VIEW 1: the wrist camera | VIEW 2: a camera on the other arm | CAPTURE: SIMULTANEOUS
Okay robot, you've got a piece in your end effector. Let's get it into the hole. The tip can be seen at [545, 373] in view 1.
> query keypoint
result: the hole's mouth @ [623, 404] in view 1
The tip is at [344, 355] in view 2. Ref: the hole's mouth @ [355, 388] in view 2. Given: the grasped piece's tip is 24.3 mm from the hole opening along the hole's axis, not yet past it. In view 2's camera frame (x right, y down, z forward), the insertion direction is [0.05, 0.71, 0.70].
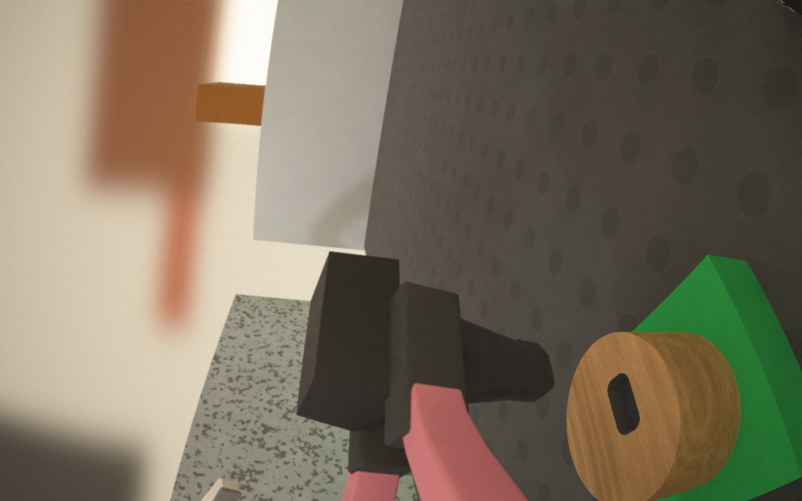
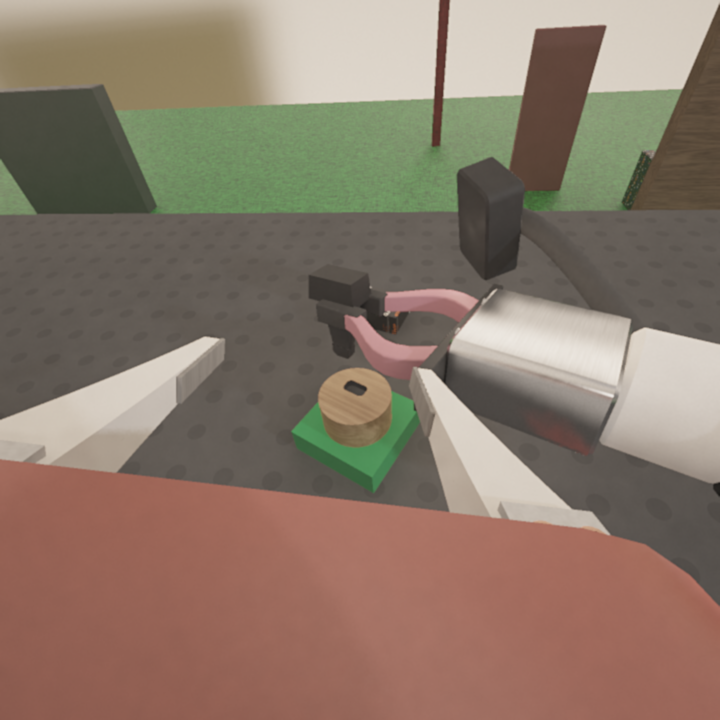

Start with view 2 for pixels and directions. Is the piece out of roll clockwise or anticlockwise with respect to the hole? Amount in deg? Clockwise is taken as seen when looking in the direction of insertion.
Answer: 1.7 deg anticlockwise
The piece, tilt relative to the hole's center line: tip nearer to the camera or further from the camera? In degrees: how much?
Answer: 9.2 deg nearer
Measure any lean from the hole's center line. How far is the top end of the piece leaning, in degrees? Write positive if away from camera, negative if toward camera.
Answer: +9.2°
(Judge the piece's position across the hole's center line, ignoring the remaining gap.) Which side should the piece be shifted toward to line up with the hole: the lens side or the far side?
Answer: the lens side
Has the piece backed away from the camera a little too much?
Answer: Yes
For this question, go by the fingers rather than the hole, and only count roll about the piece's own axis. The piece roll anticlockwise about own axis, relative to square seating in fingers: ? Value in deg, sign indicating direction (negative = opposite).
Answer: 1.7
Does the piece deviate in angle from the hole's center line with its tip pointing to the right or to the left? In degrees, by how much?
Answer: 3.0 deg left
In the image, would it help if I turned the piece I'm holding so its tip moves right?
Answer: Yes
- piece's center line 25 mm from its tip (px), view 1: [452, 359]
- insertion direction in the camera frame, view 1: [0.98, 0.09, 0.20]
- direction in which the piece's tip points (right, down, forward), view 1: [0.93, 0.24, 0.27]
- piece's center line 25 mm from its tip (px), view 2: [341, 321]
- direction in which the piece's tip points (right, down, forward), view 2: [0.02, 0.82, 0.58]
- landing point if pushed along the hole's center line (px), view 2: [347, 380]
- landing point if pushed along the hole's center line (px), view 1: [621, 370]
